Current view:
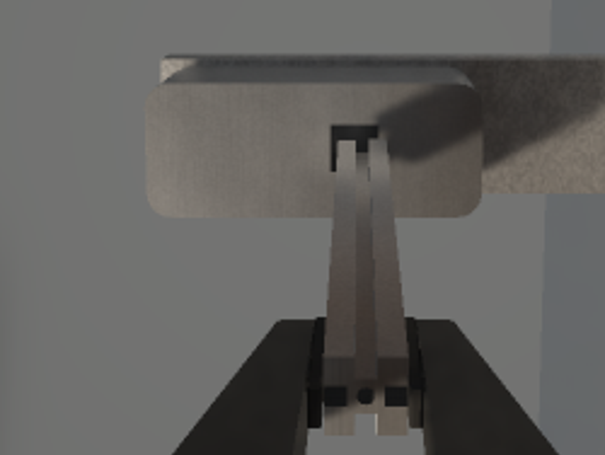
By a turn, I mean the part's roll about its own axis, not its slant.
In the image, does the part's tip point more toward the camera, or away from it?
Away
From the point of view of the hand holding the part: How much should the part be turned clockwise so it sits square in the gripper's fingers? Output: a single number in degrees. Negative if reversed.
0
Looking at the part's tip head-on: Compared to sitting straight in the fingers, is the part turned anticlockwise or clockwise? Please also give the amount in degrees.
0°
